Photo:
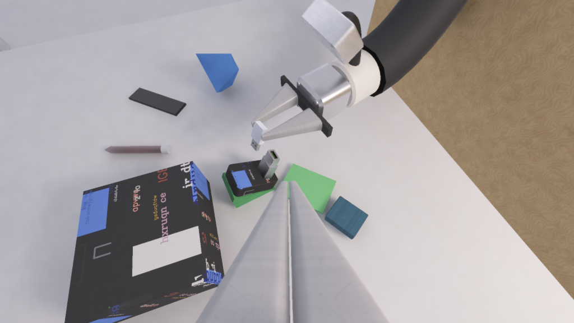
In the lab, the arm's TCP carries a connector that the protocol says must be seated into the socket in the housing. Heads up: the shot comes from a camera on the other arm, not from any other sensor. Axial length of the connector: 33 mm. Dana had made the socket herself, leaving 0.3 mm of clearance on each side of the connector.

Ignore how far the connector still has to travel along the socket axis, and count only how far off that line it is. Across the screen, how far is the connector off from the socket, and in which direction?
25.0 mm to the left
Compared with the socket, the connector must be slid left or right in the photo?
Right
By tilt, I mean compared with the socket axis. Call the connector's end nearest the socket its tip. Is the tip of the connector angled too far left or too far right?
Too far right
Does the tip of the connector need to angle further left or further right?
Further left
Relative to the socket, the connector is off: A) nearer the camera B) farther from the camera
A
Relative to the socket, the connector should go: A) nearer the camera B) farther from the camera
B
